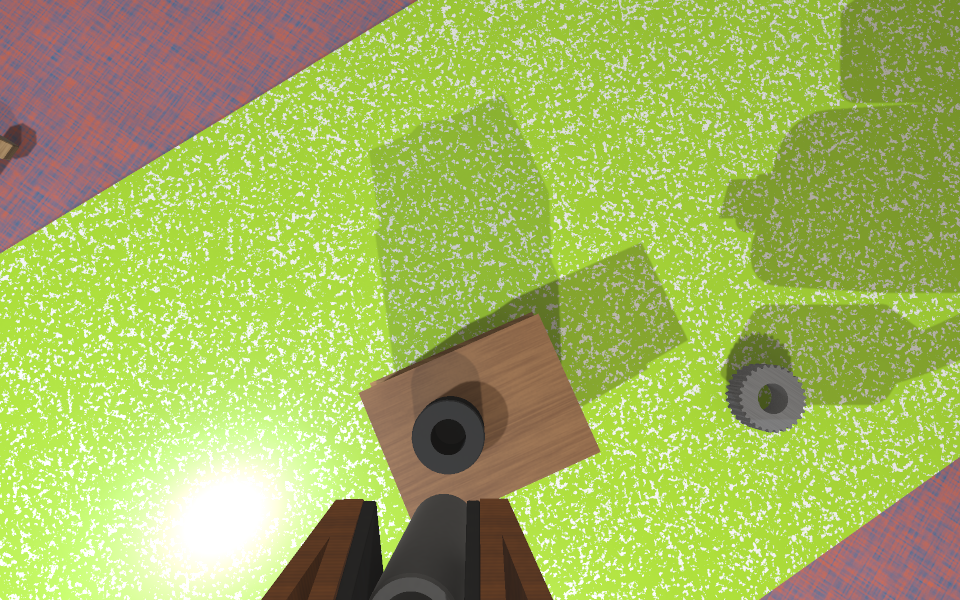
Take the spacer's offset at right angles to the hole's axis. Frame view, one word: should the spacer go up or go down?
down
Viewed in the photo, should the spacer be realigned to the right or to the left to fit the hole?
Left
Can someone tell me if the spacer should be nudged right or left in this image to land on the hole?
It should be nudged left.
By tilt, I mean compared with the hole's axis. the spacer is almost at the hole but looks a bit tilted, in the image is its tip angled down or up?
its tip is angled up.
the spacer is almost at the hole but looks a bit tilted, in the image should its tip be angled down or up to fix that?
its tip should be angled down.
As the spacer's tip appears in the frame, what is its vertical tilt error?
Tip tilted up
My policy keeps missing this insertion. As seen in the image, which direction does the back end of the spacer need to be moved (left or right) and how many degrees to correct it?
Right, 3 degrees
